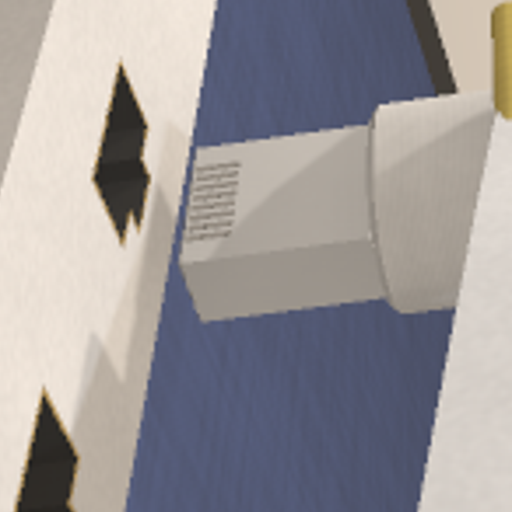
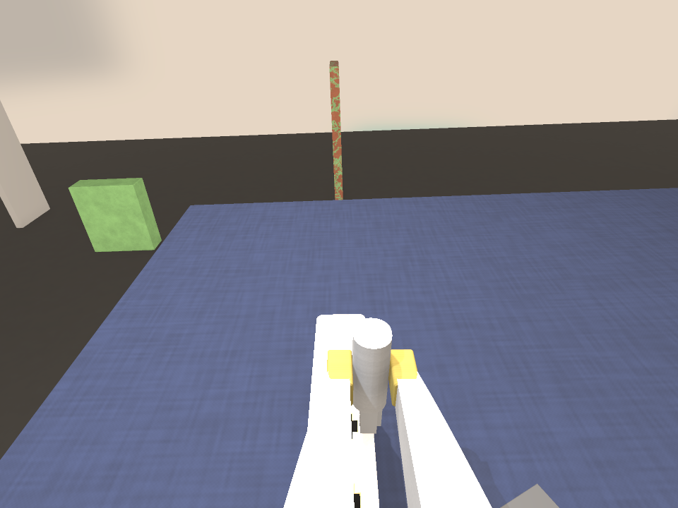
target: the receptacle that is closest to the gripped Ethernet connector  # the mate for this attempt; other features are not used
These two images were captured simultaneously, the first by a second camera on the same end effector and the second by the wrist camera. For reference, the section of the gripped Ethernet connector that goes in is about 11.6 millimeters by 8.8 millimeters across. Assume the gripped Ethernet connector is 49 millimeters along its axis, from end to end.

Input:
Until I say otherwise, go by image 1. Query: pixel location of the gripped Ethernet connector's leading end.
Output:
[196, 233]
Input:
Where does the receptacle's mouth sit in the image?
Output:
[121, 151]
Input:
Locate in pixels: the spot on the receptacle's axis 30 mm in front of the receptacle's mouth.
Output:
[509, 91]
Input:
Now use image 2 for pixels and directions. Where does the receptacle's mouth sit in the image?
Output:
[344, 426]
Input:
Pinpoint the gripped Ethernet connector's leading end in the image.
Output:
[367, 421]
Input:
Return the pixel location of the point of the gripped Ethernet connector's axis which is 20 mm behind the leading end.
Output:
[369, 388]
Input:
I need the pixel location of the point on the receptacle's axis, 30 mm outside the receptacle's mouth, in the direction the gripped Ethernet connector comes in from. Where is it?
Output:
[342, 378]
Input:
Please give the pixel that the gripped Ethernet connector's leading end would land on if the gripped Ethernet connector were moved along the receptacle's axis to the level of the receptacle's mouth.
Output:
[367, 425]
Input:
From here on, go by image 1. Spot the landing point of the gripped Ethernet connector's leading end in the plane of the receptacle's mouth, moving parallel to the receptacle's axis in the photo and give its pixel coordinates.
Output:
[160, 239]
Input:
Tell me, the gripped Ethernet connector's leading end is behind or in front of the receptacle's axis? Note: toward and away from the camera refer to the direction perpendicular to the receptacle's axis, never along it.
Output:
Behind
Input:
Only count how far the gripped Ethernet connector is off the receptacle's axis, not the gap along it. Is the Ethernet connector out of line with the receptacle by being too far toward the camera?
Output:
No
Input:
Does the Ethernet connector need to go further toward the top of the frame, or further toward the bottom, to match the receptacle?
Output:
Further toward the top
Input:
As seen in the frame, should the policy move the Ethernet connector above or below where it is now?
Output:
Above
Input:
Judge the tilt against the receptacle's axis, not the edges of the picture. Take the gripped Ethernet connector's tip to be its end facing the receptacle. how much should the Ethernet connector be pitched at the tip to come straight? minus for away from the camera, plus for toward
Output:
-2°
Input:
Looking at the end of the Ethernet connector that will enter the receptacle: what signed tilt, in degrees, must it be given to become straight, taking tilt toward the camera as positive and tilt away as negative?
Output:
-2°
